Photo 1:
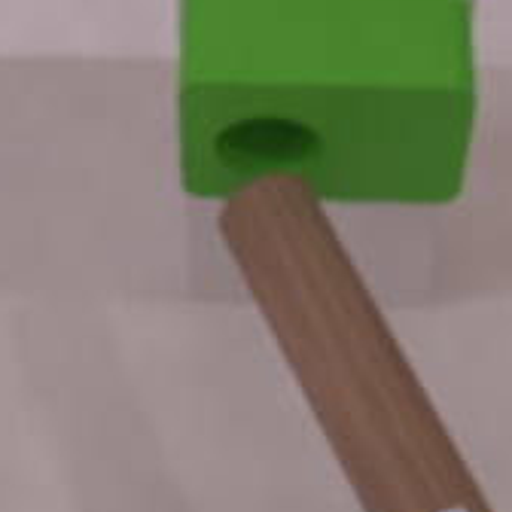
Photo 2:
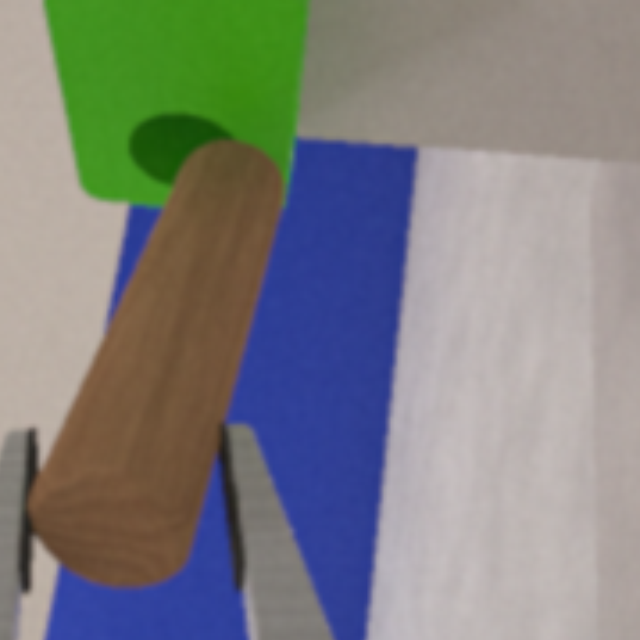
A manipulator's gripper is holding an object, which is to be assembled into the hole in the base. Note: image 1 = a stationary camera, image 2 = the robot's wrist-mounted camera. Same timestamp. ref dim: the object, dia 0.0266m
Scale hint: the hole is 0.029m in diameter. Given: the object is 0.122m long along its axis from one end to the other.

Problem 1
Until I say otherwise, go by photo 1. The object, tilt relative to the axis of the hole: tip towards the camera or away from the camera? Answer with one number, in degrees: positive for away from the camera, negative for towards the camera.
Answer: +2

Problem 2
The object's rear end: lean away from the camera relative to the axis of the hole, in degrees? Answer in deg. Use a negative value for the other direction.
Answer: -2

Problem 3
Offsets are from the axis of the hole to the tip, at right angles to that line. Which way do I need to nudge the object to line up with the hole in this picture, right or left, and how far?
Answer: Right, 2.0 mm

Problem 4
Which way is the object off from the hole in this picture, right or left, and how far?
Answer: Left, 2.0 mm

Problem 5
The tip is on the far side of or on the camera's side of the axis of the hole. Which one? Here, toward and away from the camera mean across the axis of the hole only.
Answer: far side

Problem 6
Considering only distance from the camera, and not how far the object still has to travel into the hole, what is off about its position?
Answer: It is too far from the camera

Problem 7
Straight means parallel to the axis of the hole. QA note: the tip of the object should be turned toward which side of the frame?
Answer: Right

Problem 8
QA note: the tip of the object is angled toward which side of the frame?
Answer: Left
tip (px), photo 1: (260, 200)
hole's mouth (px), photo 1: (268, 147)
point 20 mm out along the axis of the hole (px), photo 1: (267, 214)
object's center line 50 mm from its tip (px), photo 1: (343, 355)
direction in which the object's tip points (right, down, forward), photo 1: [-0.40, -0.68, 0.61]
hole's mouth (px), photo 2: (183, 153)
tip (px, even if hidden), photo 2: (231, 187)
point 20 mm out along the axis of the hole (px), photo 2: (170, 216)
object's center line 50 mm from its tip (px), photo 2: (193, 291)
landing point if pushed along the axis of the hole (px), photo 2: (236, 162)
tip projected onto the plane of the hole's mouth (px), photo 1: (260, 174)
